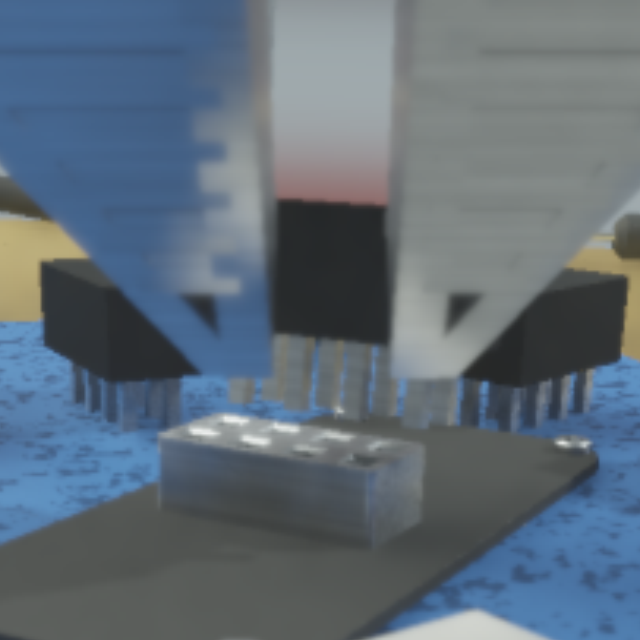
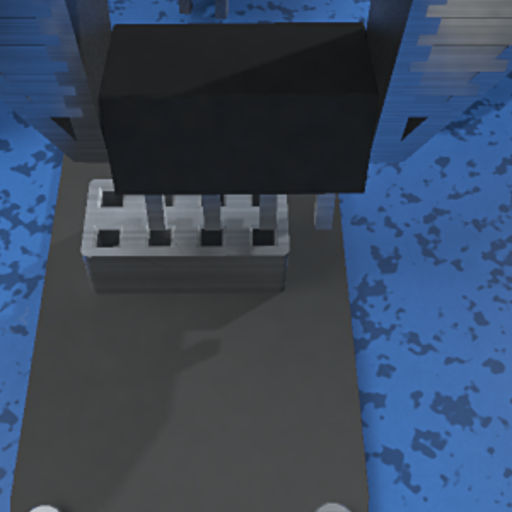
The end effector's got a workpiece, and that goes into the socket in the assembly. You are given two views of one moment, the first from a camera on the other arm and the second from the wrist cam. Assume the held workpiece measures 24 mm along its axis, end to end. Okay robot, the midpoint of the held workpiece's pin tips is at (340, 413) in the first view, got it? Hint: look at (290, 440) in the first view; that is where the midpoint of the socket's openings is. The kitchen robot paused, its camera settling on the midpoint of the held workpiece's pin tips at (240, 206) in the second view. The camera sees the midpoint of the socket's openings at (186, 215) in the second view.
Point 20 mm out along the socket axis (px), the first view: (293, 279)
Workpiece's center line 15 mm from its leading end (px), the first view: (351, 286)
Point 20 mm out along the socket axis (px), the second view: (177, 117)
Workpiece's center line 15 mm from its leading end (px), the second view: (239, 119)
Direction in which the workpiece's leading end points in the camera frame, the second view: [0.01, 0.63, 0.78]
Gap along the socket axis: 5.1 mm
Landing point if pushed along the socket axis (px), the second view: (240, 228)
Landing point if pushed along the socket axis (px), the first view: (339, 453)

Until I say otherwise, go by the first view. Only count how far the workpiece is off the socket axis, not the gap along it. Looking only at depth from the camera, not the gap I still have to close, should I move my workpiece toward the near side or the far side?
Toward the far side.

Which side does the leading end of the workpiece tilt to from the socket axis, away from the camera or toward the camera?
Toward

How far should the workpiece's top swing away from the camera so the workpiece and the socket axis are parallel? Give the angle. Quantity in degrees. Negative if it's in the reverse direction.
-7

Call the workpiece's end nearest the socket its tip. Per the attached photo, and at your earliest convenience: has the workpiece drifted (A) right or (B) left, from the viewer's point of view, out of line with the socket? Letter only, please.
A

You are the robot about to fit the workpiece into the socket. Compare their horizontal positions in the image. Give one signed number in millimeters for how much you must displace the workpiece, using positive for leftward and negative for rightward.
+6.2 mm

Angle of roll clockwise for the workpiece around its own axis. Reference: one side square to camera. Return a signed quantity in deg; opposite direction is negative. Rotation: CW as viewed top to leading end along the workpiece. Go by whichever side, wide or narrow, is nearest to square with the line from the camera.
+27

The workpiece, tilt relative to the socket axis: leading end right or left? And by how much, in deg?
Left, 3°
